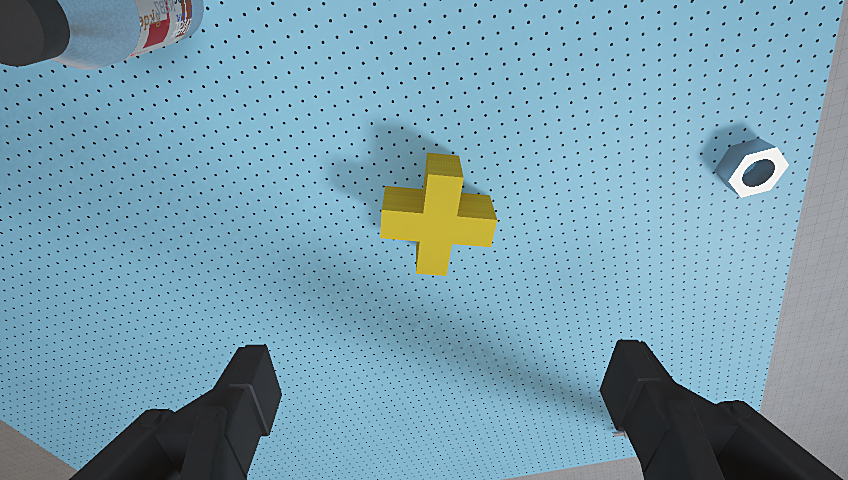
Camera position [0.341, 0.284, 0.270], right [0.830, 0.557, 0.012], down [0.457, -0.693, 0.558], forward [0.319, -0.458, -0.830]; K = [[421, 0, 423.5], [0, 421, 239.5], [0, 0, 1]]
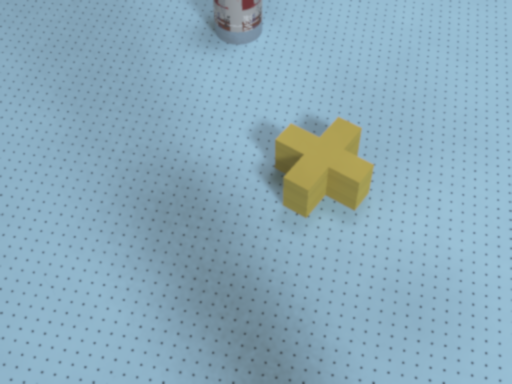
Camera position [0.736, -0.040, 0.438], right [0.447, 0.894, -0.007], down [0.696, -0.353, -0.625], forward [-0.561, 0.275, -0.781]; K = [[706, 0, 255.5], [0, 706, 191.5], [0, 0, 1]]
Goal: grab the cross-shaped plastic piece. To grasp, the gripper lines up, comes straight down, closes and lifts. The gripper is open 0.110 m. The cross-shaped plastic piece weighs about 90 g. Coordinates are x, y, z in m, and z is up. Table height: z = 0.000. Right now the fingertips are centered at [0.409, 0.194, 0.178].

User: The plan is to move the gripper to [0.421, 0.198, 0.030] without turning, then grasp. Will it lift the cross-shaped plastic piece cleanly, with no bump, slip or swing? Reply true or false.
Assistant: true

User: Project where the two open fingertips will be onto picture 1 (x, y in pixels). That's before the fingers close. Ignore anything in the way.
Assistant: [360, 181] and [535, 179]
